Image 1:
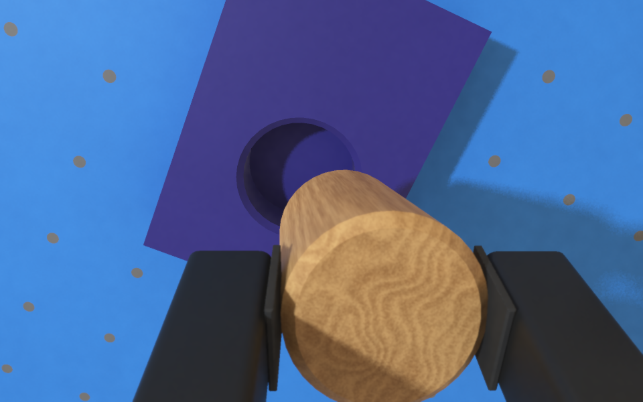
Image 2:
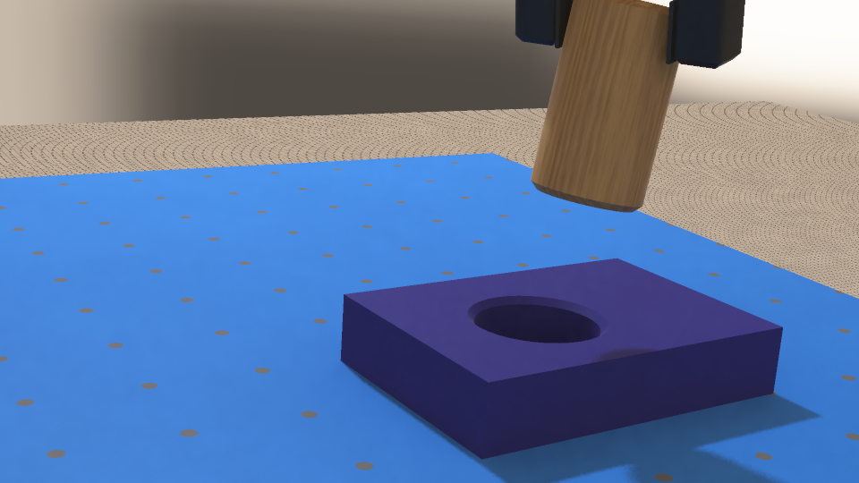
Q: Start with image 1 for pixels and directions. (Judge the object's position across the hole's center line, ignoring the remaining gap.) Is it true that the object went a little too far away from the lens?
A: Yes

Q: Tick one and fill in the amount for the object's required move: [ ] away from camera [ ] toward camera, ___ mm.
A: Toward camera, 2 mm

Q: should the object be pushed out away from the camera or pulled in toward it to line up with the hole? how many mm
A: pulled in toward the camera, 2 mm

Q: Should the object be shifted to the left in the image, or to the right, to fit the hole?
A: It should be shifted to the left.

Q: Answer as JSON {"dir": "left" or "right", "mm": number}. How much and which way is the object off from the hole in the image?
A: {"dir": "right", "mm": 11}

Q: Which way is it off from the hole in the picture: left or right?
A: Right

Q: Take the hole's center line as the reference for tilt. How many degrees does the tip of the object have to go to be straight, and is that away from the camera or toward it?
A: 10°, toward the camera

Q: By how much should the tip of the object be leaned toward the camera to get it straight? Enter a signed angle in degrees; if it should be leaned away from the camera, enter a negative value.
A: 10°

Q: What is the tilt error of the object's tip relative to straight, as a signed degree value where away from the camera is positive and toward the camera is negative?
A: +10°

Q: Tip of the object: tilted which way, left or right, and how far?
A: 4° to the left
